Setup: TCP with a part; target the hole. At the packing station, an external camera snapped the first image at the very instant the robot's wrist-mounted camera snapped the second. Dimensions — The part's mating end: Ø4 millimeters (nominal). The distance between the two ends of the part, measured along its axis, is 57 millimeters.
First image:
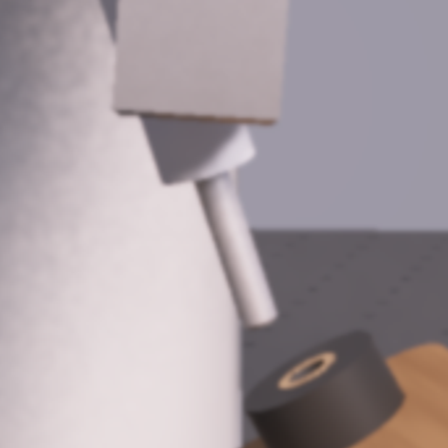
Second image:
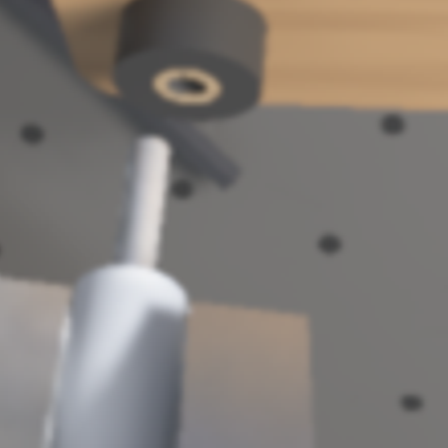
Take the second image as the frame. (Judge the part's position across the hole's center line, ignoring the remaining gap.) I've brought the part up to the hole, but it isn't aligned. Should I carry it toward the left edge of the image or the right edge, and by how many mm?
The right edge, 3 mm

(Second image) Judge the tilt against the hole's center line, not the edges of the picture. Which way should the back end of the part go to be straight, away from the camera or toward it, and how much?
Away from the camera, 11 degrees.

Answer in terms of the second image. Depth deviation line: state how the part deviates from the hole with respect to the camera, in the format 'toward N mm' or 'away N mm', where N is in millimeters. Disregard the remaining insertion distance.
away 2 mm

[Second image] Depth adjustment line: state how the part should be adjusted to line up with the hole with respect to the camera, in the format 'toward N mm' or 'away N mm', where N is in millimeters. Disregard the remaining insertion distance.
toward 2 mm
